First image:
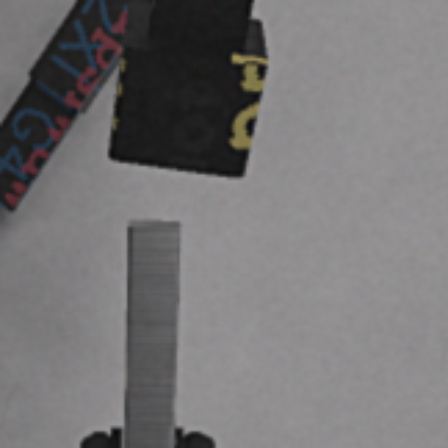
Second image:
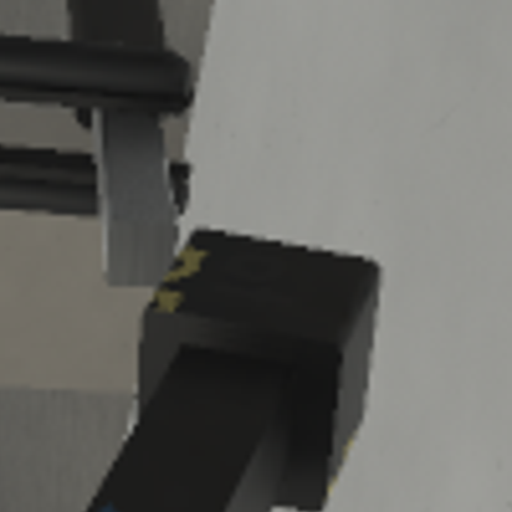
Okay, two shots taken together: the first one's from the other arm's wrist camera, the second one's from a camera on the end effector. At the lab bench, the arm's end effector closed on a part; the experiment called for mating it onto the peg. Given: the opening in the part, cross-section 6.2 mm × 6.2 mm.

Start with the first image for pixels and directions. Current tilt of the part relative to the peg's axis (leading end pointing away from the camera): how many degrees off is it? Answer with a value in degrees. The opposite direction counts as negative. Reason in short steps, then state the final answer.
If it were straight, the part would be seen about 86° from end-on
It's seen about 67° from end-on
Its tail end leans 86 - 67 = 19° closer to the camera, so its leading end points farther from the camera
=> 19
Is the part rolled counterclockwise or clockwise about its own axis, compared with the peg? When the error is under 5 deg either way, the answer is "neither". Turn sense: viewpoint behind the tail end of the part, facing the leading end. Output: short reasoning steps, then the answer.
Across its leading end, its midline runs from (110, 133) to (242, 152)
Matched to the peg, that would run from (110, 133) to (242, 152)
So it's rolled about 0°
=> neither
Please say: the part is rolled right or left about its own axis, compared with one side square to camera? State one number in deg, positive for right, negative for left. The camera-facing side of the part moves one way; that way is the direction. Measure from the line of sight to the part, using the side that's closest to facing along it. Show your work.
Across its leading end, its midline runs from (110, 133) to (242, 152)
Square to the camera, that would run from (110, 132) to (242, 154)
So it's rolled about 4° right
=> 4
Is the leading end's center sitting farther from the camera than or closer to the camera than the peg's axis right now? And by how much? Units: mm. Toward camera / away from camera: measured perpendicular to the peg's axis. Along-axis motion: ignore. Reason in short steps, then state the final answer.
The first image: leading end at (176, 143), peg at (154, 223)
The second image: leading end at (278, 326), peg at (142, 255)
Let g be the gap along the axis, d the offset away from the first image's camera, and s the offset to the right in the first image
s ≈ 2.3 mm
In the first image it looks 9.5 mm out along the axis: 0.99 g + 0.13 d = 9.5
In the second image it looks 10.4 mm across the axis (right is positive): 0.98 d - 0.19 s = 10.4
Solving: g = 8.1 mm, d = 11.1 mm
=> 11.1 mm farther
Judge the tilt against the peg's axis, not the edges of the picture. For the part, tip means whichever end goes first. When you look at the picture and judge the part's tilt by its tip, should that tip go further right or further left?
The tip should go further right.
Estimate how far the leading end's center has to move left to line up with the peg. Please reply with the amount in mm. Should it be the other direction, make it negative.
2.3
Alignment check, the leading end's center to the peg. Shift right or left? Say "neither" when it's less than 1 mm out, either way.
Left
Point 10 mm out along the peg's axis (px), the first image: (156, 132)
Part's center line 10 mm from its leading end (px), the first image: (190, 61)
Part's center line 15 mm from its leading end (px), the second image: (229, 423)
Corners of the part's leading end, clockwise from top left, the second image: (191, 223), (384, 259), (363, 426), (180, 389)
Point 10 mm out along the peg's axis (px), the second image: (147, 303)
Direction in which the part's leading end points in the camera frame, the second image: [0.33, -0.61, 0.72]
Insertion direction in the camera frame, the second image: [-0.01, -0.55, 0.84]
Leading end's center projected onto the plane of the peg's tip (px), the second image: (269, 286)
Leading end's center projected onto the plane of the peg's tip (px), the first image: (174, 212)
